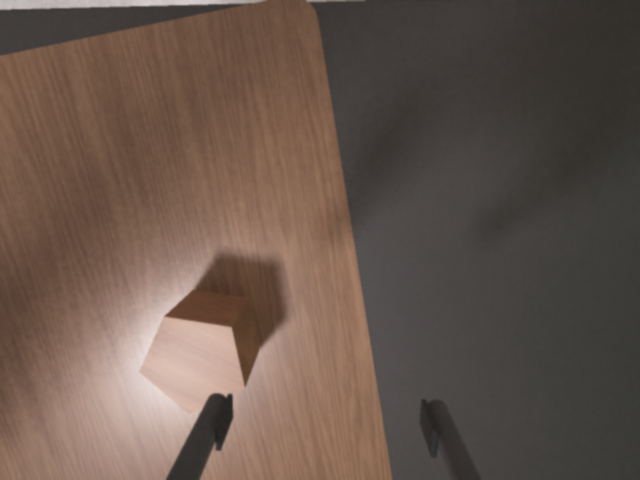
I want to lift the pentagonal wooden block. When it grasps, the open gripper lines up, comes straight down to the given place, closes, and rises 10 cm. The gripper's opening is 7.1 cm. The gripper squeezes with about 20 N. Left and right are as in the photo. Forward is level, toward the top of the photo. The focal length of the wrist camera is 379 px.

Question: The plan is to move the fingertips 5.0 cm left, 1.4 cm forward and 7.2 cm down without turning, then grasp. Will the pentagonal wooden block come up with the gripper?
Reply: No.

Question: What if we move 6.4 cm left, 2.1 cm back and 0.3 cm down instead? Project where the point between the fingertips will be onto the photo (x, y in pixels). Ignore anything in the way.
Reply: (167, 448)

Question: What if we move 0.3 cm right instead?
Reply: (333, 408)
